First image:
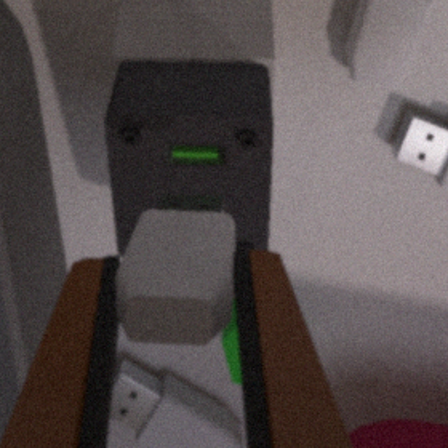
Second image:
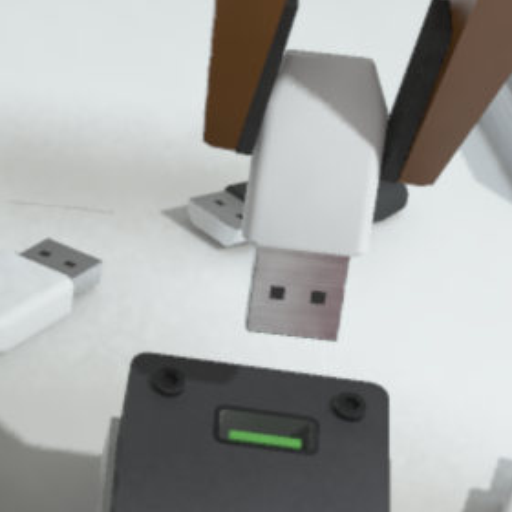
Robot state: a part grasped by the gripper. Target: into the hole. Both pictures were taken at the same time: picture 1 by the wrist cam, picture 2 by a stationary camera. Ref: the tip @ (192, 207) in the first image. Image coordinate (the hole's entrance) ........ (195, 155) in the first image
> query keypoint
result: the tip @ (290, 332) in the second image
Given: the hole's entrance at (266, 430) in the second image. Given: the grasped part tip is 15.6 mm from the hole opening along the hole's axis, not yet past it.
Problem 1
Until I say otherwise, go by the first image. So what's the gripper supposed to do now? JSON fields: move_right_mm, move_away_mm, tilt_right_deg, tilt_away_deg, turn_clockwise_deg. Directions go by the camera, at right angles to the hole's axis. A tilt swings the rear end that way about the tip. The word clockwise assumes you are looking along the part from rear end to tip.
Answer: {"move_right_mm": -0.2, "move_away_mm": 4.2, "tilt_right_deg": 3, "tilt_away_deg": 32, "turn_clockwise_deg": 0}
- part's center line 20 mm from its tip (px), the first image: (181, 257)
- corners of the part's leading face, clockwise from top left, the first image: (161, 193), (224, 195), (224, 221), (160, 218)
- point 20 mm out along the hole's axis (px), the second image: (291, 333)
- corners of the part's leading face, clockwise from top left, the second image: (244, 322), (334, 332), (337, 342), (245, 331)
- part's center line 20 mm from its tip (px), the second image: (312, 184)
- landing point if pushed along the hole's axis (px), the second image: (271, 406)
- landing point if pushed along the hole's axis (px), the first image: (197, 140)

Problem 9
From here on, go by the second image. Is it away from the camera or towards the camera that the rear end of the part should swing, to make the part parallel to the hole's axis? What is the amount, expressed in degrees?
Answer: 32° towards

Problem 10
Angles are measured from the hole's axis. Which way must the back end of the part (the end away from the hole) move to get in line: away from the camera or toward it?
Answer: Toward it
